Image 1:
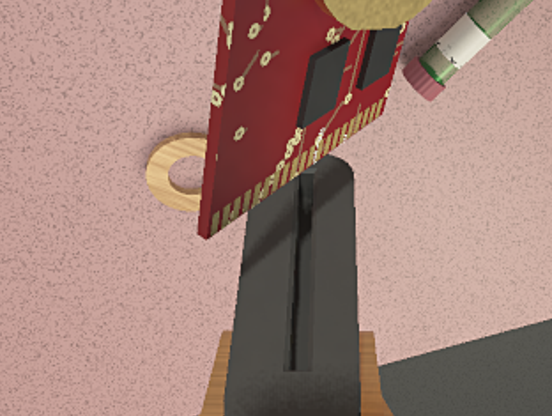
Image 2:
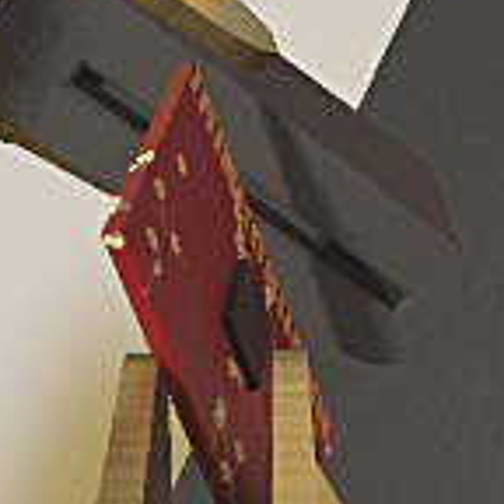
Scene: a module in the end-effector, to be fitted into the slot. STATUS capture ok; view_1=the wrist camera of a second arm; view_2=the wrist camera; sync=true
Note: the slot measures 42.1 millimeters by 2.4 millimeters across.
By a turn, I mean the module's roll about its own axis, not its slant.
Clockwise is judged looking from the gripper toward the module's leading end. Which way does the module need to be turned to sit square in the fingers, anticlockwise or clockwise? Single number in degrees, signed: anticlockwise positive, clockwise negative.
-18
